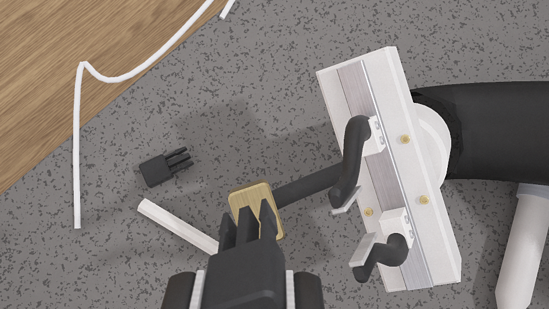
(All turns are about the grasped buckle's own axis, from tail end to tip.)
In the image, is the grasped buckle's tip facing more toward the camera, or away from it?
away
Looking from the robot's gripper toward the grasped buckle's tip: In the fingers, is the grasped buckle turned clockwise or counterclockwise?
counterclockwise
